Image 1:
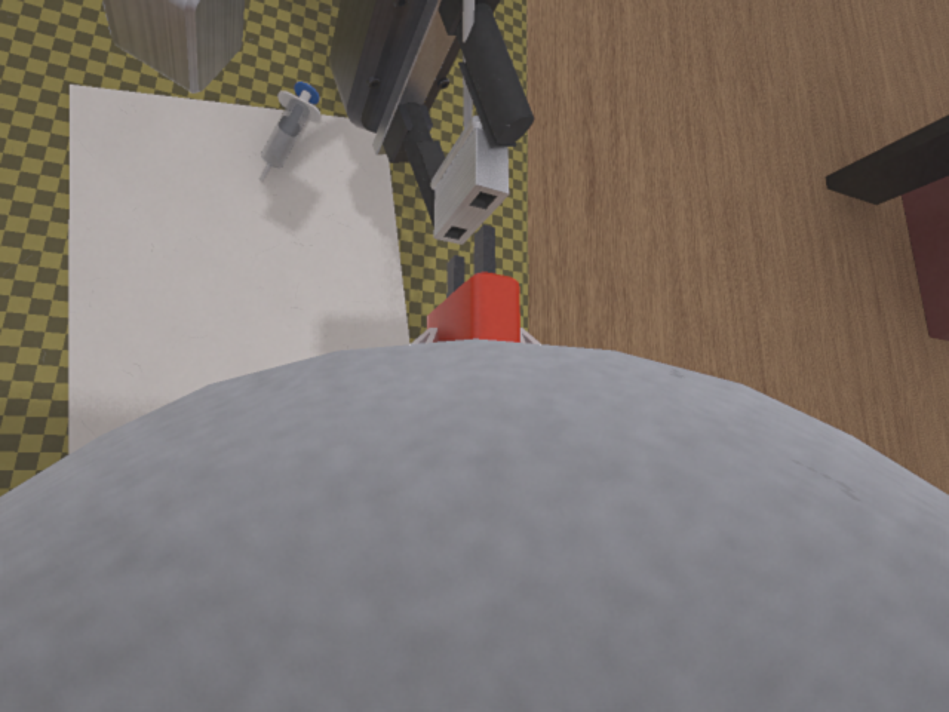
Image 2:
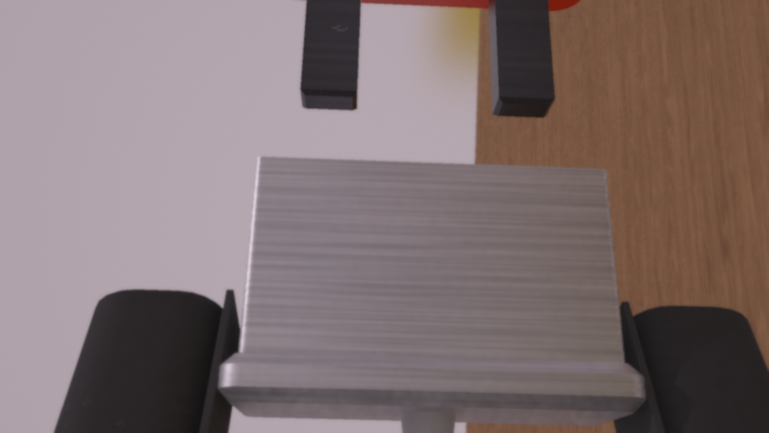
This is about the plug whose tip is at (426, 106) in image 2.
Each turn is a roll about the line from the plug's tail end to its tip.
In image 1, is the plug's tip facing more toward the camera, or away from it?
Away

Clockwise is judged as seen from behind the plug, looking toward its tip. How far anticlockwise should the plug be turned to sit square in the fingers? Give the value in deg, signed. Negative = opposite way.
25

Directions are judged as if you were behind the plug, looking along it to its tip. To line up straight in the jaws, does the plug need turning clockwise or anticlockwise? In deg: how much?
Anticlockwise, 25°

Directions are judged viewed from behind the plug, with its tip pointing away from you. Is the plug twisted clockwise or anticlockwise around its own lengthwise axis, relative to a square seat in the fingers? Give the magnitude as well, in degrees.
Clockwise, 25°
